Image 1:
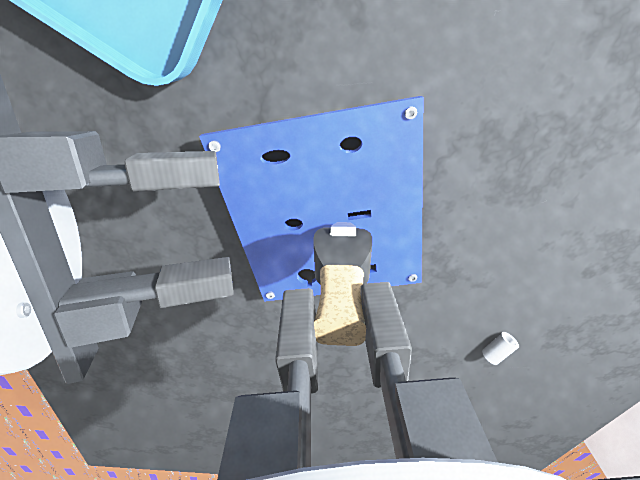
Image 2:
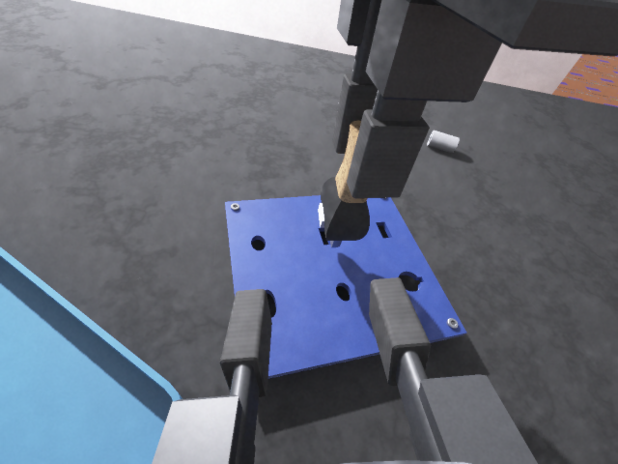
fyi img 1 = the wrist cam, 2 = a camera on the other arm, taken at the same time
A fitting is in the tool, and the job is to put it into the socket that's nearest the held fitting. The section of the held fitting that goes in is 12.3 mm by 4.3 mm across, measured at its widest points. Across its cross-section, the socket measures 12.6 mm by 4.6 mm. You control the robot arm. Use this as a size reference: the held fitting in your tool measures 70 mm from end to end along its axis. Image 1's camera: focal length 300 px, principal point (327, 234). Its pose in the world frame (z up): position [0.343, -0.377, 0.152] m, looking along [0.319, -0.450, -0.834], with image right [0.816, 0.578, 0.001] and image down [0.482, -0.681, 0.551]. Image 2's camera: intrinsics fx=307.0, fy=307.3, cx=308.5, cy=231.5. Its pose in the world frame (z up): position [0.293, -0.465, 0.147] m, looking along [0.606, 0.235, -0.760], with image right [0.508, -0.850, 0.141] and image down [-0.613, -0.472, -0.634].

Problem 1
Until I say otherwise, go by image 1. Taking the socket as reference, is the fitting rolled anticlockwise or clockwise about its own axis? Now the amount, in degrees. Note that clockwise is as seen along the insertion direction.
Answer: 9° clockwise

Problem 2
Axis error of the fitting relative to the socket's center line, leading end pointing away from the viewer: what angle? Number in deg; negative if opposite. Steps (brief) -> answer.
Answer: If it were straight, the fitting would be seen about 32° from end-on
It's seen about 30° from end-on
Its rear end leans 32 - 30 = 2° toward the viewer, so its leading end points away from the viewer
Final answer: 2

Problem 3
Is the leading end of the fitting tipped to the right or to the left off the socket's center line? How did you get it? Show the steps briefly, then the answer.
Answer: Leading end at (343, 224)
50 mm back along its center line: (341, 289)
If it were straight, that would be at (349, 291)
The difference has a component of 8.4 px to the left
At about 2.6 px/mm, that's 8.4 / 2.6 = 3.2 mm
Its rear end leans asin(3.2 / 50) = 4° that way, so its leading end points to the right
Final answer: Right

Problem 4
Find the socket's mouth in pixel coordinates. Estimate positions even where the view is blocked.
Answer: (359, 215)

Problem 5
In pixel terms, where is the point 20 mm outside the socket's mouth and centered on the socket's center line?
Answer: (363, 235)

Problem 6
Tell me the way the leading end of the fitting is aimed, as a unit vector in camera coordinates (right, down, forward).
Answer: [0.07, -0.54, 0.84]

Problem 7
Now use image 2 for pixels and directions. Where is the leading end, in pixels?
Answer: (332, 242)

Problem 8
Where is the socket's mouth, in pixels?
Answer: (324, 236)

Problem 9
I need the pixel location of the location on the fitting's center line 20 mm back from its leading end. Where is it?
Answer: (340, 220)

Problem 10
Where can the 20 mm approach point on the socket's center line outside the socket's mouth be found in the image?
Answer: (331, 212)

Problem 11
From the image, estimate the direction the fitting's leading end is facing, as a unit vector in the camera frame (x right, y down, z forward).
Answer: [-0.13, 0.58, 0.80]

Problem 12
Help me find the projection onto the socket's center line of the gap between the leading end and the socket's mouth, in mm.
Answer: 5.2

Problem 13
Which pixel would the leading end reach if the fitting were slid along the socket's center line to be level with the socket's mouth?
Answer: (330, 248)

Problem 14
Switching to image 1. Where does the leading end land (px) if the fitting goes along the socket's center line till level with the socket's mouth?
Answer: (343, 219)

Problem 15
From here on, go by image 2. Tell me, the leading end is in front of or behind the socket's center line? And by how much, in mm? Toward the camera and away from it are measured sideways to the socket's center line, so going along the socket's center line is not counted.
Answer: 7.2 mm in front

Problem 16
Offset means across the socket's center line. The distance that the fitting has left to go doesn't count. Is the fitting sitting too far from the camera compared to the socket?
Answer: No
